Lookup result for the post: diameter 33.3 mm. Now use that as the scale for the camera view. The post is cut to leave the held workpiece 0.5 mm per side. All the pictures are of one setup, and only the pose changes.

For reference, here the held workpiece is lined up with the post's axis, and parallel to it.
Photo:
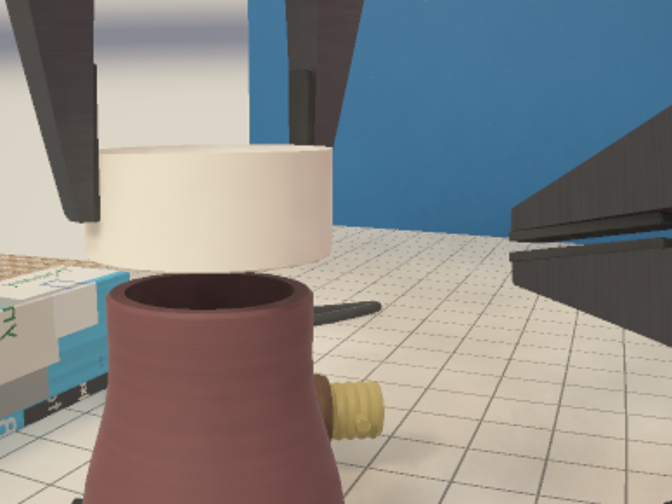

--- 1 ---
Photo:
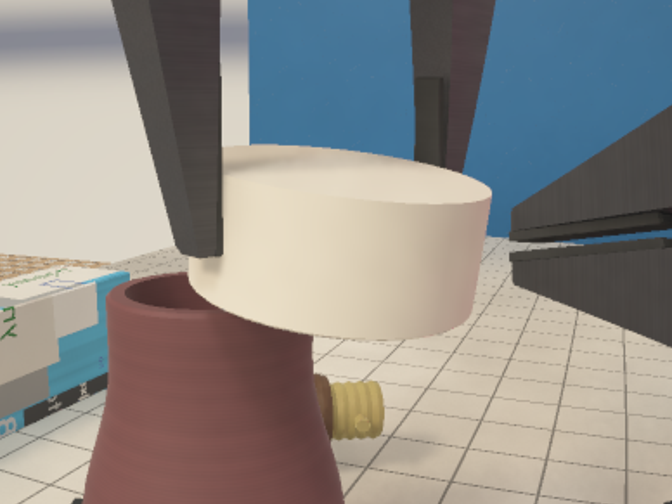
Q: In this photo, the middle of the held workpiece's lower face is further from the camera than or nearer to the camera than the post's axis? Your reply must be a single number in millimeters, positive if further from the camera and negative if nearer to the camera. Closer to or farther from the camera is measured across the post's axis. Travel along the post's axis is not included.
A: -18.1
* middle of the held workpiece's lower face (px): x=330, y=286
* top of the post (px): x=209, y=289
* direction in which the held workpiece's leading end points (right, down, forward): [-0.08, 0.94, 0.34]

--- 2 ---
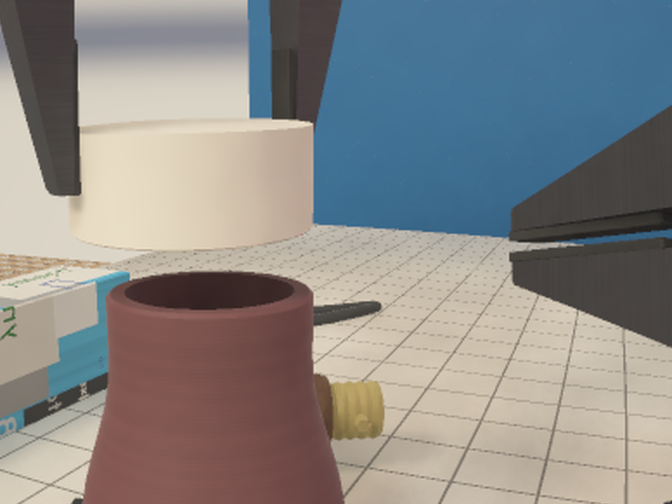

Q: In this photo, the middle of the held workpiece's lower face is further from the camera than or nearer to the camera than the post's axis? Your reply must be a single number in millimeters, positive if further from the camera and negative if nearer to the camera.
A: +2.4
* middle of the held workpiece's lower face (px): x=191, y=225
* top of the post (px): x=209, y=289
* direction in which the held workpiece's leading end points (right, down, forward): [0.02, 0.96, 0.29]

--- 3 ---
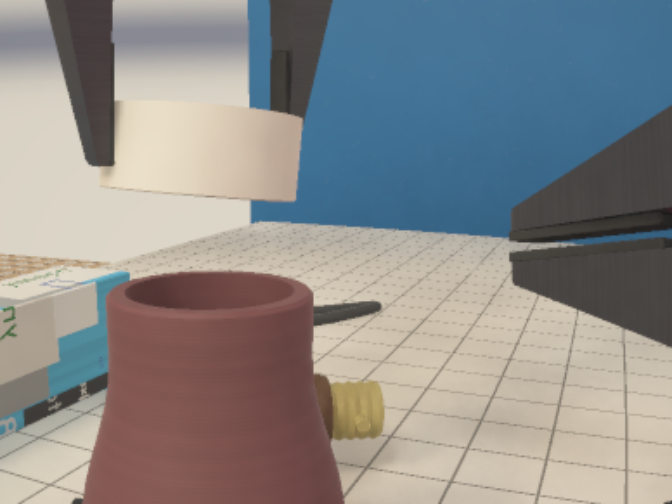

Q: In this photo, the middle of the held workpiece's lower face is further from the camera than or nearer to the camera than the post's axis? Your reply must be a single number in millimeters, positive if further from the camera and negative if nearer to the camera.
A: +31.7
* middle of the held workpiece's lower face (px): x=197, y=193
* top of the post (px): x=209, y=289
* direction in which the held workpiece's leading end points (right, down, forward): [-0.08, 0.98, 0.17]

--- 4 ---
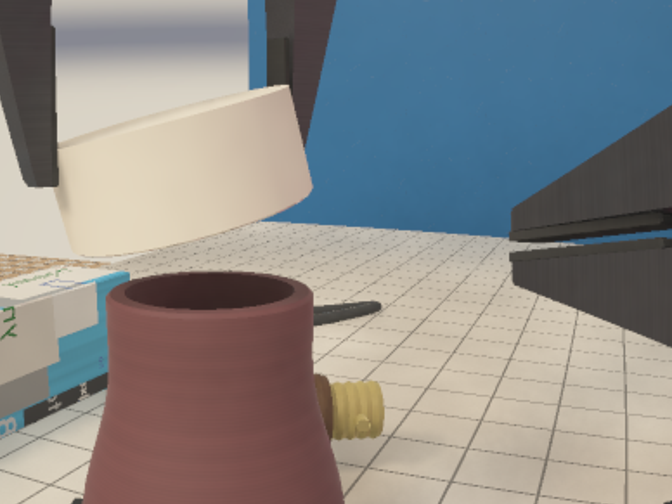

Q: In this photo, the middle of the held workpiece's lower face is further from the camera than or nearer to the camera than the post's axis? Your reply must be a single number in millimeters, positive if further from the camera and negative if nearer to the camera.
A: -0.8
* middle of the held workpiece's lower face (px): x=191, y=215
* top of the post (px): x=209, y=289
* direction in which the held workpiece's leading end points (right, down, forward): [0.24, 0.92, 0.30]

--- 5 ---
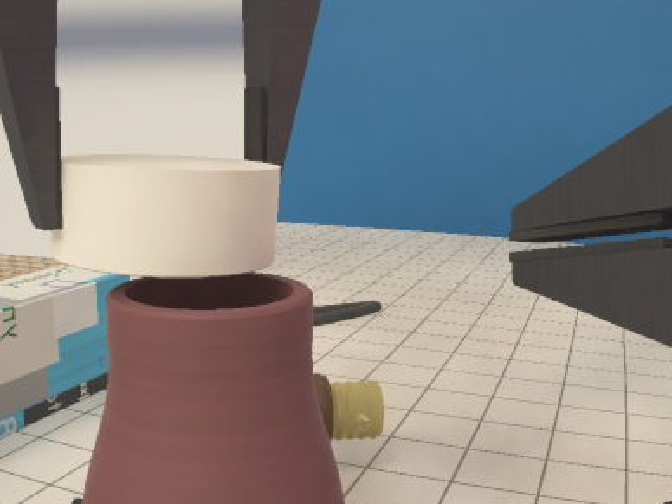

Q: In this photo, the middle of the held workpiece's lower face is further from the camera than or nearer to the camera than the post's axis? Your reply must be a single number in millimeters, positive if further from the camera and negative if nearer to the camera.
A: +11.3
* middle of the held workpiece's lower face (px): x=162, y=254
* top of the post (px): x=209, y=289
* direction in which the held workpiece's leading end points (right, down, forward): [-0.05, 0.97, 0.24]

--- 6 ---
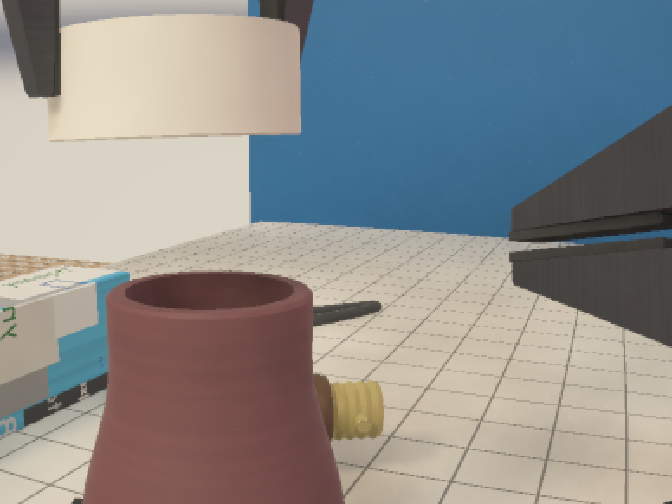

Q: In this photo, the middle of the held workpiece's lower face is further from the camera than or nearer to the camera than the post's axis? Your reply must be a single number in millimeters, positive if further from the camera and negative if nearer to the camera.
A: -0.7
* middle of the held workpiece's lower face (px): x=174, y=136
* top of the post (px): x=209, y=289
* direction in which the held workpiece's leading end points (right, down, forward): [0.02, 0.97, 0.23]

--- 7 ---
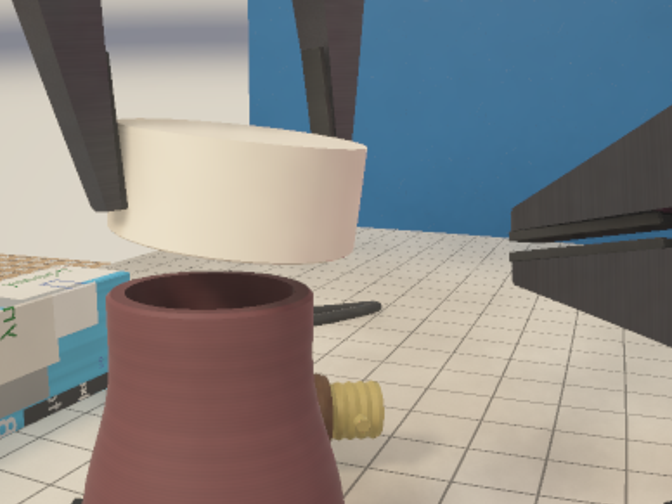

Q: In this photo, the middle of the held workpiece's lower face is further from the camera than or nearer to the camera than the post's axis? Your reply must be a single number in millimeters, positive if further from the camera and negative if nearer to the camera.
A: -0.5
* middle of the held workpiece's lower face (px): x=230, y=233
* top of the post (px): x=209, y=289
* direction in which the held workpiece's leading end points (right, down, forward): [-0.10, 0.95, 0.29]
